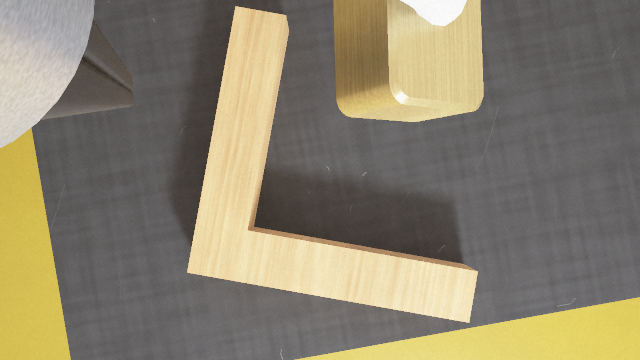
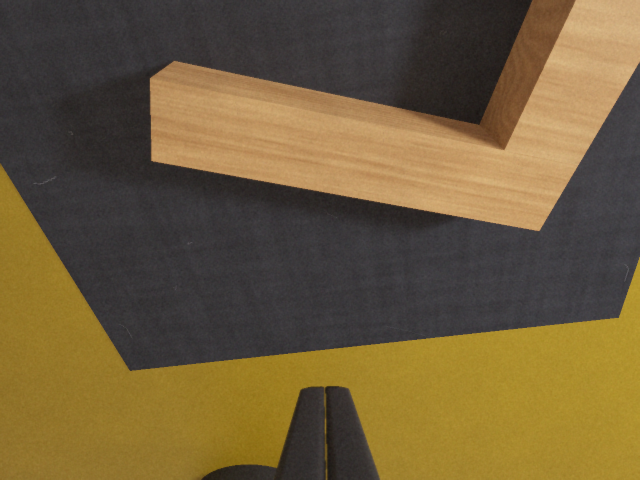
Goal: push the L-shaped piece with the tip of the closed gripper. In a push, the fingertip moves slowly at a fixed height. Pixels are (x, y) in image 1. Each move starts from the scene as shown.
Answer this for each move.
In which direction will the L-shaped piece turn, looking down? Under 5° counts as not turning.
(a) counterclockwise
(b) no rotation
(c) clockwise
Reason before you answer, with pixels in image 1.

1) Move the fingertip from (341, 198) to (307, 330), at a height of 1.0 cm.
Center of mass: (294, 204)
Looking along the push, its line passes 2.6 cm left of the center of mass.
Pushing on the left turns it clockwise.
Answer: c

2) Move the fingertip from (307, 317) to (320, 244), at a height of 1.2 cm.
Center of mass: (294, 204)
Looking along the push, its line passes 1.9 cm right of the center of mass.
Pushing on the right turns it counterclockwise.
Answer: a

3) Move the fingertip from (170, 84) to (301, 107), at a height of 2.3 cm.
Center of mass: (294, 204)
Looking along the push, its line passes 5.4 cm left of the center of mass.
Pushing on the left turns it clockwise.
Answer: c

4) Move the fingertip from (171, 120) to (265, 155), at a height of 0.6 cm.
Center of mass: (294, 204)
Looking along the push, its line passes 2.1 cm left of the center of mass.
Pushing on the left turns it clockwise.
Answer: c

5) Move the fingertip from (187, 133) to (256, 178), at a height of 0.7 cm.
Center of mass: (294, 204)
The line of the push goes through the center of mass.
That leaves almost no lever to turn it.
Answer: b

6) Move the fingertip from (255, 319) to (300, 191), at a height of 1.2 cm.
Center of mass: (294, 204)
Looking along the push, its line passes 0.1 cm right of the center of mass.
That leaves almost no lever to turn it.
Answer: b

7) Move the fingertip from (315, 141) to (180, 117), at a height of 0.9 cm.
Center of mass: (294, 204)
Looking along the push, its line passes 3.8 cm right of the center of mass.
Pushing on the right turns it counterclockwise.
Answer: a

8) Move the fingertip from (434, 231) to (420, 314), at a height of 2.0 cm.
Center of mass: (294, 204)
Looking along the push, its line passes 8.2 cm left of the center of mass.
Pushing on the left turns it clockwise.
Answer: c
